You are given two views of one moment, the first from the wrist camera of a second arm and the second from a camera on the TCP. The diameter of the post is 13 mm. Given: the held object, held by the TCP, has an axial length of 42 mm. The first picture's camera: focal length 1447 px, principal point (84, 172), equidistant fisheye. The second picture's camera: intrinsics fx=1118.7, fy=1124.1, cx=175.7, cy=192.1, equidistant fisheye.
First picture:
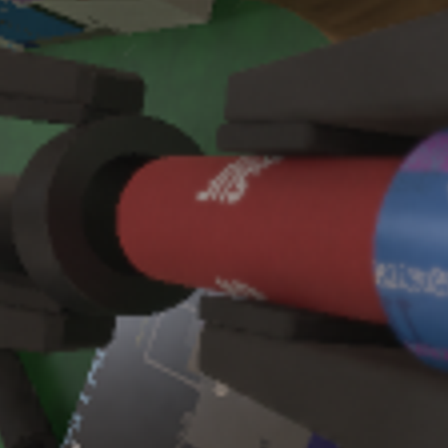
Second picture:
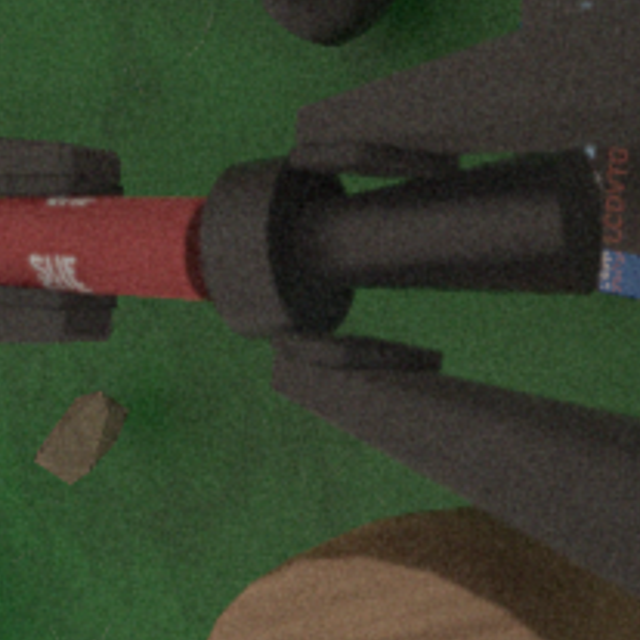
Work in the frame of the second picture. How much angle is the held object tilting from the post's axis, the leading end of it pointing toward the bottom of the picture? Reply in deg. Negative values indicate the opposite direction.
6.0
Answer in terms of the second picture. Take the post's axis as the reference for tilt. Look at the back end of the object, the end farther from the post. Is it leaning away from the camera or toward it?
Toward it
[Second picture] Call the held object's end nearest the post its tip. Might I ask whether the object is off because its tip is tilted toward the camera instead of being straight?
No
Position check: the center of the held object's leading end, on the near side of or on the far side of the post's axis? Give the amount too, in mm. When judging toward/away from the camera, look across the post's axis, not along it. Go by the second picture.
Near side, 1.4 mm
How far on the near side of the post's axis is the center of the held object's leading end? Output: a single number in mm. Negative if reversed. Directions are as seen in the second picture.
1.4
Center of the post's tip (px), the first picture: (175, 219)
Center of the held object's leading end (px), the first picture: (137, 214)
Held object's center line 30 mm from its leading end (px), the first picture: (32, 228)
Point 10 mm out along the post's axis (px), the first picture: (136, 215)
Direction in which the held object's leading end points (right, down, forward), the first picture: [0.41, -0.09, -0.91]
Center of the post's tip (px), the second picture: (212, 249)
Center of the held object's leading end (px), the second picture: (251, 250)
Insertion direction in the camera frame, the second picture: [-0.82, 0.00, 0.58]
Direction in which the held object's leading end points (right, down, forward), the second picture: [-0.80, 0.11, 0.60]
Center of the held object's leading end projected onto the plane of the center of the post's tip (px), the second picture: (206, 249)
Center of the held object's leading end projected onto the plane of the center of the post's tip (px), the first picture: (163, 217)
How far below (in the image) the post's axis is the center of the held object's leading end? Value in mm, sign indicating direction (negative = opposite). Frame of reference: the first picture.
-0.1
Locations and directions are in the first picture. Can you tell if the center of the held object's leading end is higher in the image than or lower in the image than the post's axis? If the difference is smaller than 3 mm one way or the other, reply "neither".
neither
